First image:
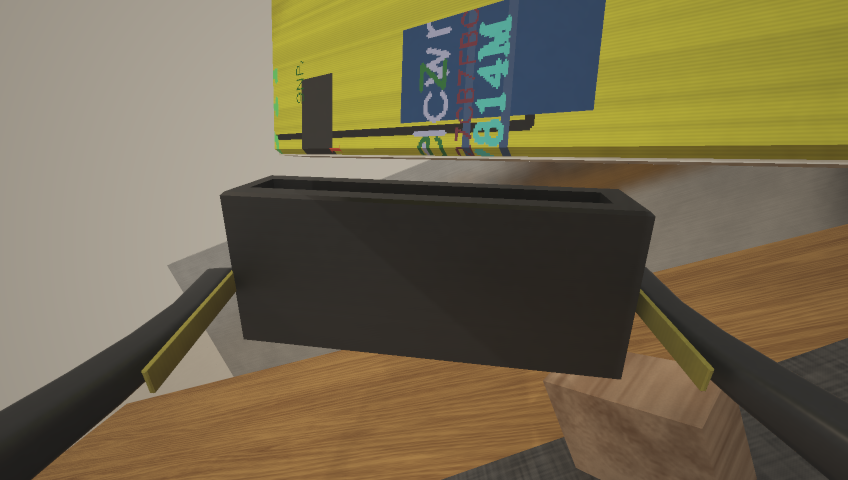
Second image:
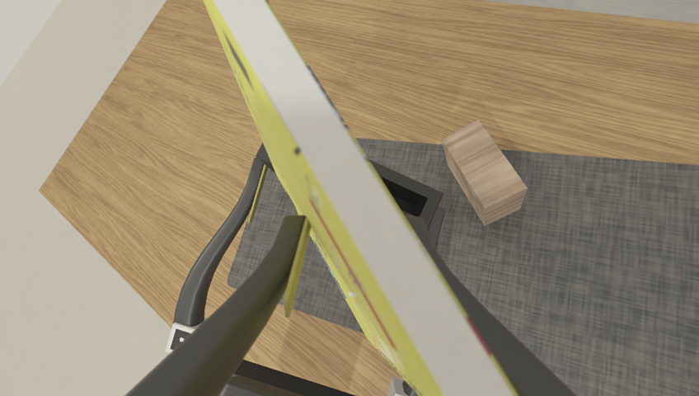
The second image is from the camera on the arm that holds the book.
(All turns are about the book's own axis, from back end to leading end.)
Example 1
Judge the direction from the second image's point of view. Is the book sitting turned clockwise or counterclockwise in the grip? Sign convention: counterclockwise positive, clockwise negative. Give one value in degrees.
31
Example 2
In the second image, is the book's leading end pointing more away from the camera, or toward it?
Away
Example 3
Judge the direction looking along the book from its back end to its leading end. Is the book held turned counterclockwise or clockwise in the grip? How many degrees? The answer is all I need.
Counterclockwise, 31°
